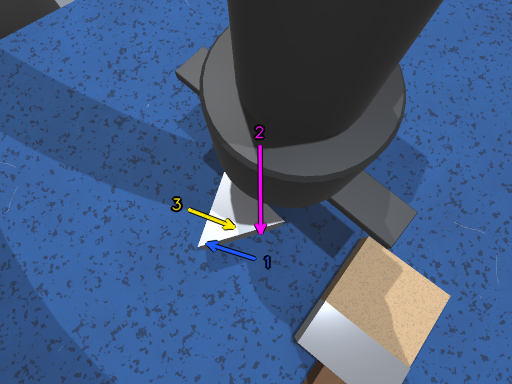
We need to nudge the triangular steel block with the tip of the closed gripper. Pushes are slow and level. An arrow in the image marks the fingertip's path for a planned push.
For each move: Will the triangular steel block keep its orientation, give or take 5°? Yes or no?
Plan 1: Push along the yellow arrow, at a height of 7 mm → No
